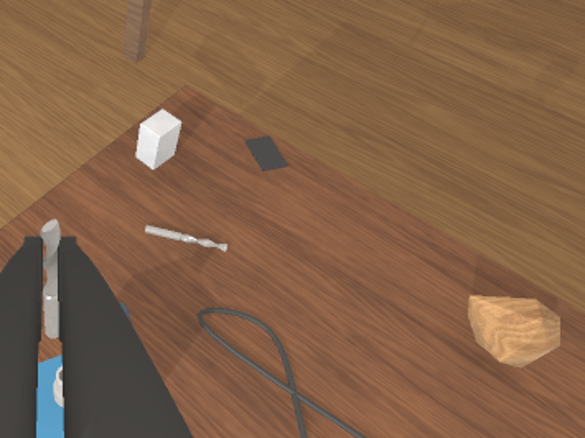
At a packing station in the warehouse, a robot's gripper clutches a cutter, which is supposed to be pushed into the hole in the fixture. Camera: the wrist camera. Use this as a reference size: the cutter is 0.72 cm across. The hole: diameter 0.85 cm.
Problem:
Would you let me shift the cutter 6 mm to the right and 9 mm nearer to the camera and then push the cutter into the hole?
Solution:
No. That move goes the wrong way. Swing the cutter's upper end 4 degrees nearer to the camera, pivoting on its lower end. Shift the cutter 6 mm to the right and 9 mm further from the camera. Then guide it straight in.
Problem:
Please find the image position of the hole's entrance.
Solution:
(66, 375)
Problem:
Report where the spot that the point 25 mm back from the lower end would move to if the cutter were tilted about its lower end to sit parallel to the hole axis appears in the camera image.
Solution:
(51, 306)
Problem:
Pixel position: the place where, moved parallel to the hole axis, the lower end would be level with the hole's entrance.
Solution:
(56, 391)
